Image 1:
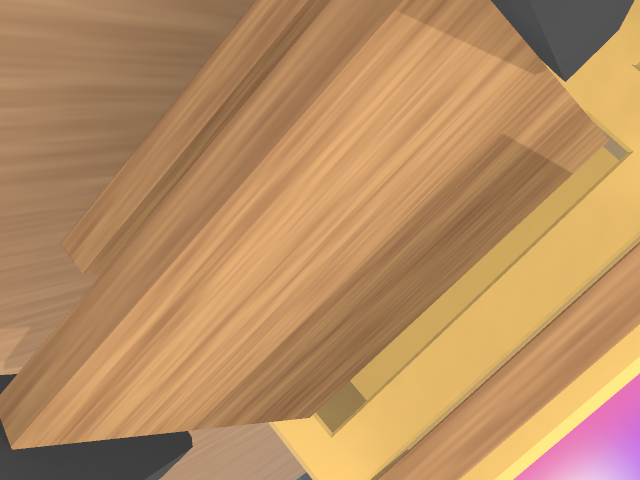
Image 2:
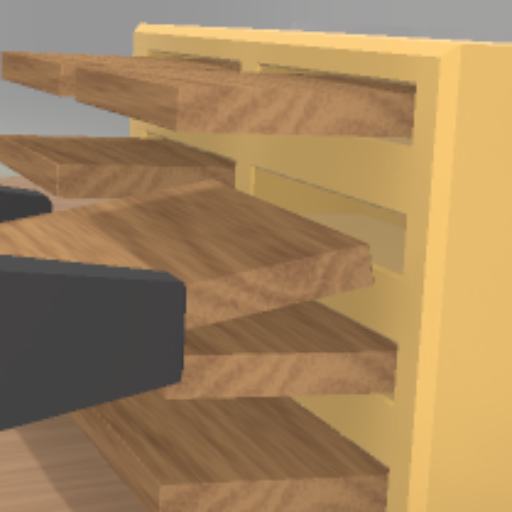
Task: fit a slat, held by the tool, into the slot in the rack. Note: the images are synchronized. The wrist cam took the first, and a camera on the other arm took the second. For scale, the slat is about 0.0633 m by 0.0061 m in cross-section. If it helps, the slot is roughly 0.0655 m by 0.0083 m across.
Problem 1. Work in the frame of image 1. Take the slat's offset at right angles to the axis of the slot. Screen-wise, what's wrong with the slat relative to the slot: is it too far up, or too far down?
It's too far up on the screen.

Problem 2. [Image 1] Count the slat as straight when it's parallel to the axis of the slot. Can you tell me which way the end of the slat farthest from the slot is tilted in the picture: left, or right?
Left

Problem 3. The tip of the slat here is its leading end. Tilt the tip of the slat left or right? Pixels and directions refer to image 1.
Left

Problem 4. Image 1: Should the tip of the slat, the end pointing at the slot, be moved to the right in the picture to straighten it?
No

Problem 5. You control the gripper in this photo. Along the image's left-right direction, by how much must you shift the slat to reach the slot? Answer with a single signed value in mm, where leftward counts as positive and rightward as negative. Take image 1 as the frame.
-1 mm

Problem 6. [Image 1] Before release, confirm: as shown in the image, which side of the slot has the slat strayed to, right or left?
Left

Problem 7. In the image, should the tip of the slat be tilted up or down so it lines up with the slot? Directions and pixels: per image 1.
up

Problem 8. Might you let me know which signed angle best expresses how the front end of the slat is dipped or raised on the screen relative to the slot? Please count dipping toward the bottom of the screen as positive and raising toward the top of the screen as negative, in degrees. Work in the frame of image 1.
+7°

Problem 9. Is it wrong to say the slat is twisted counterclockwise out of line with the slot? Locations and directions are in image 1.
Yes

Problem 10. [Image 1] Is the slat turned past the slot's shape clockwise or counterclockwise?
clockwise

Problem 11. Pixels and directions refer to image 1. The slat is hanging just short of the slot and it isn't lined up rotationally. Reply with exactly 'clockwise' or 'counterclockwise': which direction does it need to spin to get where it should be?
counterclockwise
